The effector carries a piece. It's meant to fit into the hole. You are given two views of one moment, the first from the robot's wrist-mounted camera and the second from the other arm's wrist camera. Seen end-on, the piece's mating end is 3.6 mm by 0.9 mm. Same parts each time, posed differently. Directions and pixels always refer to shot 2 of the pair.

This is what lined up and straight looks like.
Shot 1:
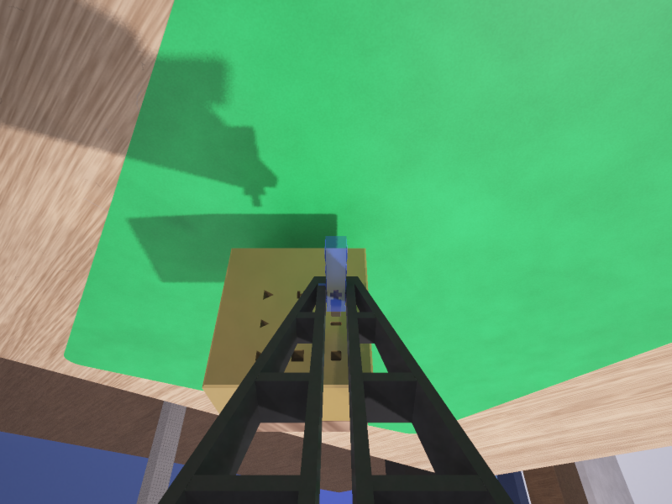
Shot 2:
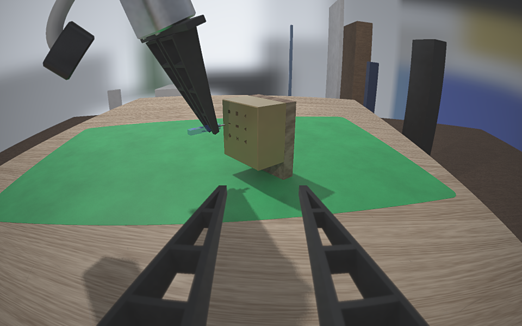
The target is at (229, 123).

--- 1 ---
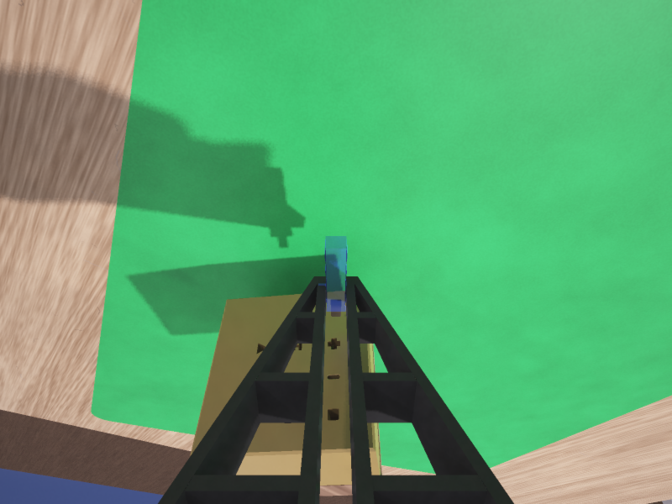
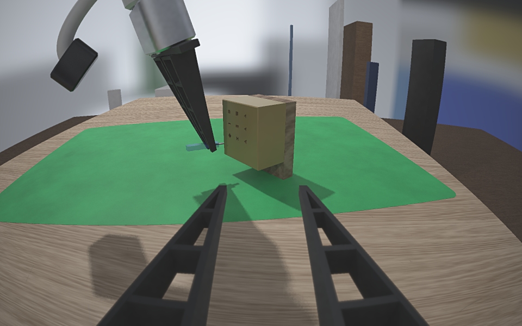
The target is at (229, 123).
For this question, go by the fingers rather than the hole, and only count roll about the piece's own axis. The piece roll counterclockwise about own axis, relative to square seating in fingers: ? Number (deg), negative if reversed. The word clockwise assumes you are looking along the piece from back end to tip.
0
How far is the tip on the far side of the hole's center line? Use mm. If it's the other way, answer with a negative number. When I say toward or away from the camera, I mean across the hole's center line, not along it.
8
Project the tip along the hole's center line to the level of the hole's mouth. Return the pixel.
(229, 141)
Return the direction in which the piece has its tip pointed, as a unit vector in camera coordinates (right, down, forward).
[0.83, -0.16, 0.54]

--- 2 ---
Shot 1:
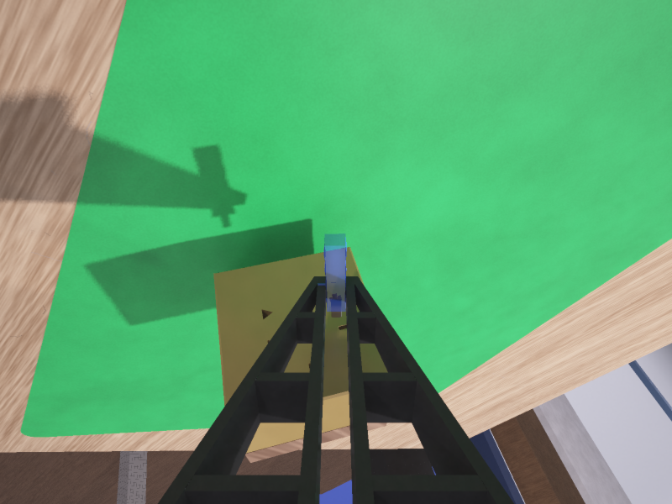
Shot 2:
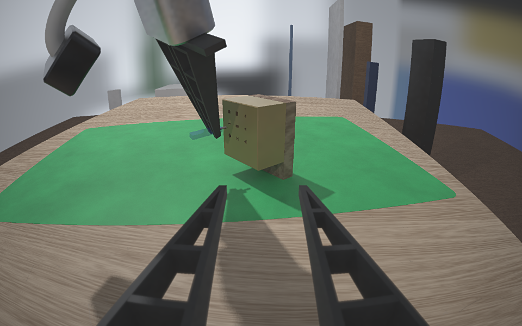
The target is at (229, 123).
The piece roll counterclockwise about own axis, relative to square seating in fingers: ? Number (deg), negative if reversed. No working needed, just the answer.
0
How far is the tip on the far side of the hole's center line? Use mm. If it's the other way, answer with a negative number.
-2
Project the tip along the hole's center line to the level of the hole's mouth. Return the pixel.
(230, 126)
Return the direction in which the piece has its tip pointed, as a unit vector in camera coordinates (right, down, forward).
[0.75, -0.29, 0.59]

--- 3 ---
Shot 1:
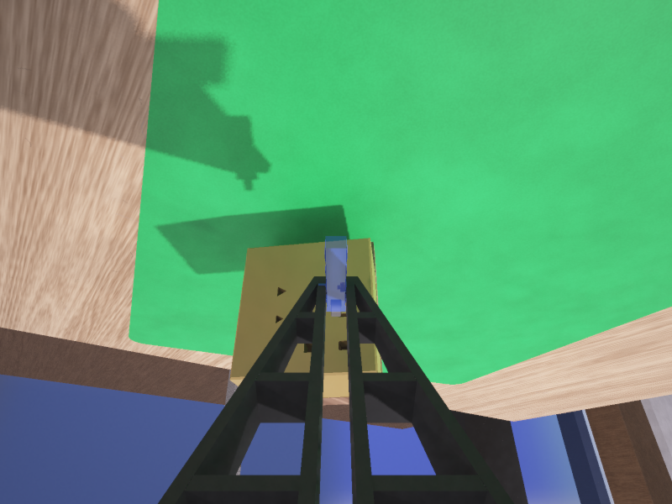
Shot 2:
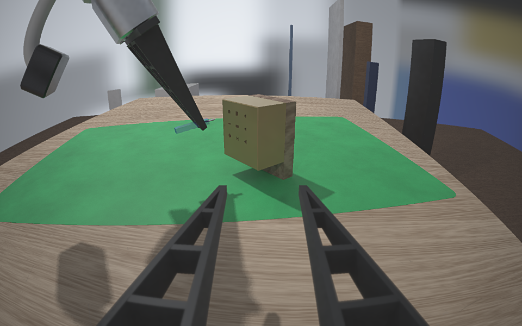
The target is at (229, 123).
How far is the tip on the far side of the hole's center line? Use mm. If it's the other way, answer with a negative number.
-2
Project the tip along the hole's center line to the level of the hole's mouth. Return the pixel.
(229, 116)
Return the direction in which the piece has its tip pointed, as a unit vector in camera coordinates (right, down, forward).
[0.84, -0.32, 0.44]
